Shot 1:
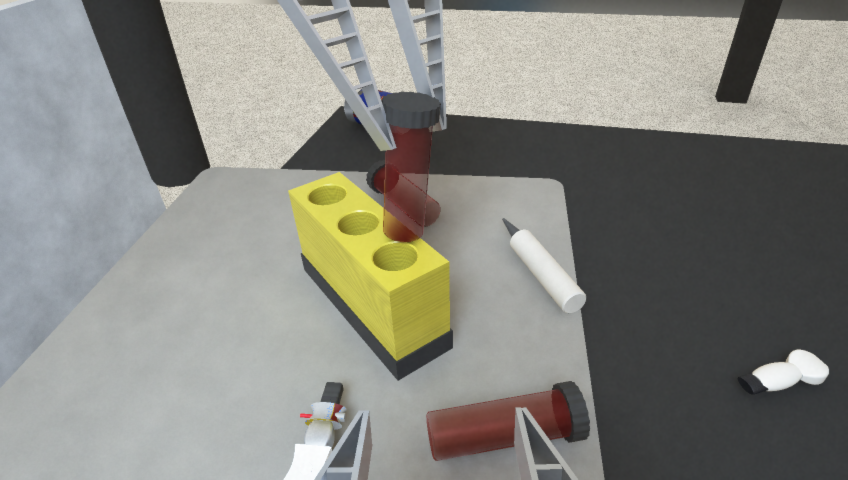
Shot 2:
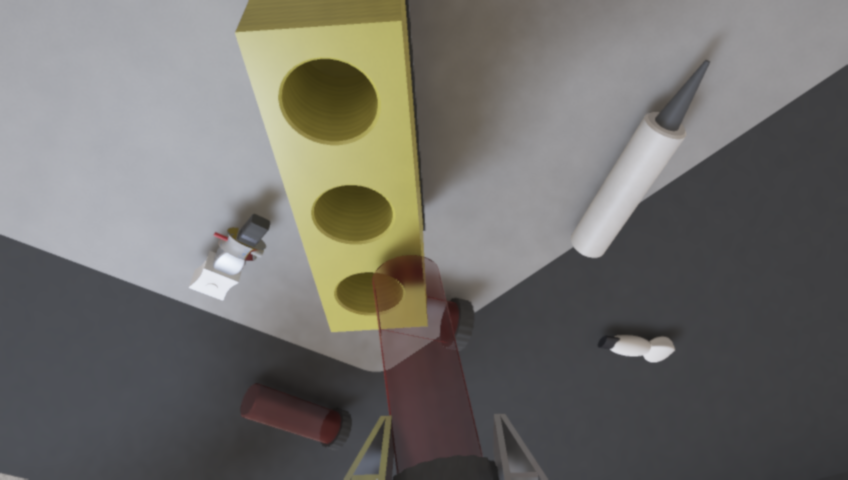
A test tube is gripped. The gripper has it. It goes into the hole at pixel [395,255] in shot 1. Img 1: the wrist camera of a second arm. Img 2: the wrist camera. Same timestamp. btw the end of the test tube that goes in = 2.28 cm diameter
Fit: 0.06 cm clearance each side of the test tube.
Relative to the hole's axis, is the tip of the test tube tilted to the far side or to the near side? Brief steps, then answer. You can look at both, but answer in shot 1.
If it were straight, the test tube would be seen about 54° from end-on
It's seen about 57° from end-on
Its tail end leans 57 - 54 = 3° to the far side, so its tip points to the near side
So: near side
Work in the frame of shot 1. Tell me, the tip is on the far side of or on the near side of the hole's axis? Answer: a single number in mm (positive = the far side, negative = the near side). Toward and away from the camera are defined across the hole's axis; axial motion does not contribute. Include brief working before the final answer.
Shot 1: tip at [403, 232], hole at [395, 255]
Shot 2: tip at [405, 275], hole at [369, 294]
Let g be the gap along the axis, d the offset away from shot 1's camera, and s the offset to the right in shot 1
s ≈ 5.5 mm
In shot 1 it looks 12.7 mm out along the axis: 0.78 g + 0.63 d - 0.01 s = 12.7
In shot 2 it looks -7.0 mm out along the axis: 0.8 g - 0.56 d + 0.23 s = -7.0
Solving: g = 2.1 mm, d = 17.7 mm
So: 17.7
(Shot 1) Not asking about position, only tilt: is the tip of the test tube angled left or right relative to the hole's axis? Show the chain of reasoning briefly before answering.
Tip at [403, 232]
50 mm back along its center line: [408, 149]
If it were straight, that would be at [396, 152]
The difference has a component of 11.6 px right
At about 1.98 px/mm, that's 11.6 / 1.98 = 5.9 mm
Its tail end leans asin(5.9 / 50) = 7° that way, so its tip points left
So: left
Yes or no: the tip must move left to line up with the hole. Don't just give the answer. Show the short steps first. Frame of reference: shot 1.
Tip at [403, 232], hole at [395, 255]
Gap along the axis ≈ 2.2 mm
Pushed straight in, it lands at [403, 235]
Its miss has a component of 10.0 px right
Scale that way ≈ 1.82 px/mm
Offset = 10.0 / 1.82 = 5.5 mm
So: yes
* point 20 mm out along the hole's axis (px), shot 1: [392, 225]
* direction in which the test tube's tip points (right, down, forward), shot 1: [-0.07, 0.83, 0.56]
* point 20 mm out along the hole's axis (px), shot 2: [368, 343]
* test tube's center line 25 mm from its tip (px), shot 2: [417, 338]
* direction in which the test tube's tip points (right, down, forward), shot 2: [-0.16, -0.73, 0.67]
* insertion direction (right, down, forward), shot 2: [-0.04, -0.73, 0.68]
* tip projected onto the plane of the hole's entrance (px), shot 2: [405, 270]
